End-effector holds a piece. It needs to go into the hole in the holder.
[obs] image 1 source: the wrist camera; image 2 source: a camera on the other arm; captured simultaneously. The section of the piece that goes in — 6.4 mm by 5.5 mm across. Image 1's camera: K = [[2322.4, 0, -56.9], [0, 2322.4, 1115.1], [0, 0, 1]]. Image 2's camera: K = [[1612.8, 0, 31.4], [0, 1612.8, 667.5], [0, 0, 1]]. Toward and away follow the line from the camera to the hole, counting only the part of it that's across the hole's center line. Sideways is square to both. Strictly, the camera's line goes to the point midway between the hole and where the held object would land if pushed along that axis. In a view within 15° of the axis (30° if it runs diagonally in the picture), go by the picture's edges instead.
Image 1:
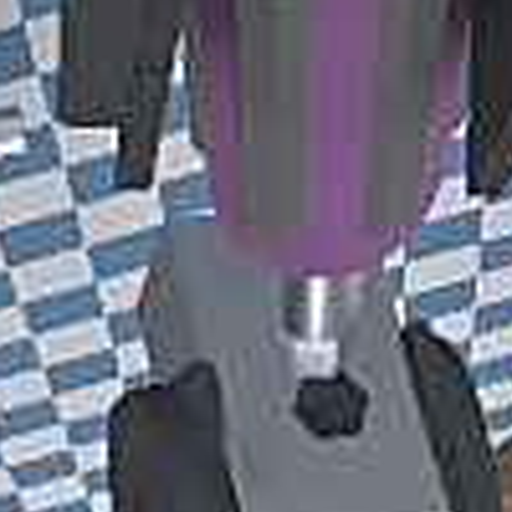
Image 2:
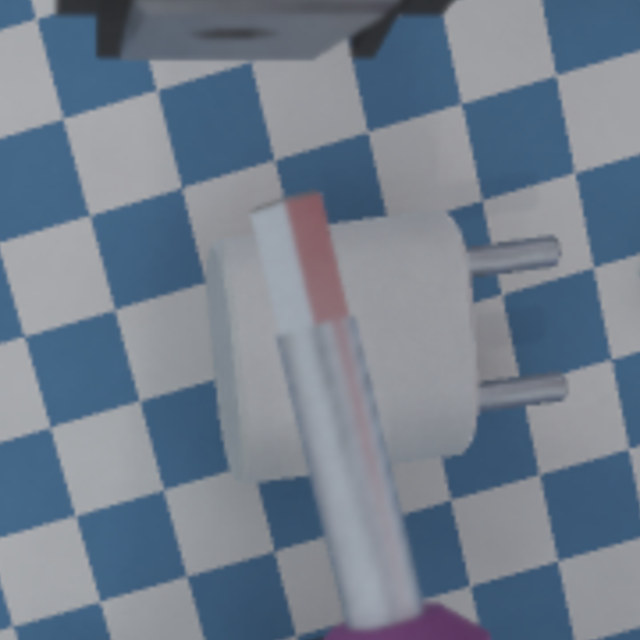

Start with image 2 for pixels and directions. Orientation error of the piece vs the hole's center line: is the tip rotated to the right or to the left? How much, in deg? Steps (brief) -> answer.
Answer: Tip at (285, 200)
30 mm back along its center line: (373, 569)
If it were straight, that would be at (270, 576)
The difference has a component of 101.6 px to the right
At about 12.38 px/mm, that's 101.6 / 12.38 = 8.2 mm
Its back end leans asin(8.2 / 30) = 16° that way, so its tip points to the left
Answer: 16 degrees left
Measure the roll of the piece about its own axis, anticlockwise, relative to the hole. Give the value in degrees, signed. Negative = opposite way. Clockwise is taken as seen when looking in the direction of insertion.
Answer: -19
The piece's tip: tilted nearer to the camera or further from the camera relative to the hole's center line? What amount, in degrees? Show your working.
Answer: If it were straight, the piece would be seen about 89° from end-on
It's seen about 85° from end-on
Its back end leans 89 - 85 = 4° nearer to the camera, so its tip points further from the camera
Answer: 4 degrees further
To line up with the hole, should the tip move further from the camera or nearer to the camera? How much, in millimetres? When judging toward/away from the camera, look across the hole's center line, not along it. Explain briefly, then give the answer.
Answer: Image 2: tip at (285, 200), hole at (233, 34)
Image 1: tip at (316, 343), hole at (331, 404)
Let g be the gap along the axis, d the offset away from image 2's camera, and s the offset to the right in image 2
s ≈ 4.4 mm
In image 2 it looks 12.2 mm out along the axis: 0.99 g + 0.11 d = 12.2
In image 1 it looks -3.4 mm across the axis (right is positive): -0.76 d - 0.65 s = -3.4
Solving: g = 12.2 mm, d = 0.7 mm
Answer: 0.7 mm nearer
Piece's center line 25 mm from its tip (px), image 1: (321, 229)
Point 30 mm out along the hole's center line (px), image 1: (433, 217)
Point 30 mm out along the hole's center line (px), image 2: (221, 429)
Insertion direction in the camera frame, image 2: [0.00, -0.97, -0.26]
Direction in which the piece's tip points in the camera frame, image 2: [-0.26, -0.95, -0.14]
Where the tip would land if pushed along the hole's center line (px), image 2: (291, 34)
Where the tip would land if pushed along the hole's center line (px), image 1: (282, 412)
